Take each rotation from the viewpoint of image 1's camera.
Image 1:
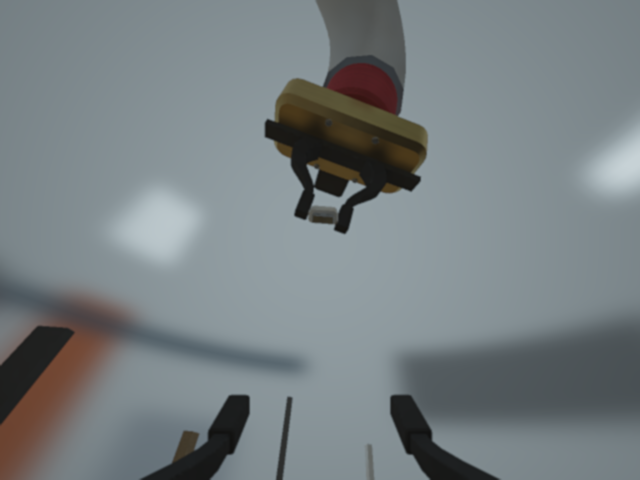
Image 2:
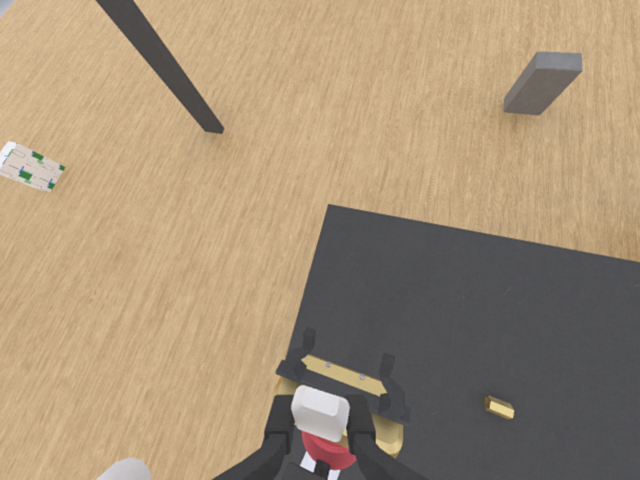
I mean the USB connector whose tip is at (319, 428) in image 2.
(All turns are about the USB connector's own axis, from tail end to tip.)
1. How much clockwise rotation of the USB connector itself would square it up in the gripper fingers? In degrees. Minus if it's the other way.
+16

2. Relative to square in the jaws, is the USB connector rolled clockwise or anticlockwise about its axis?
anticlockwise
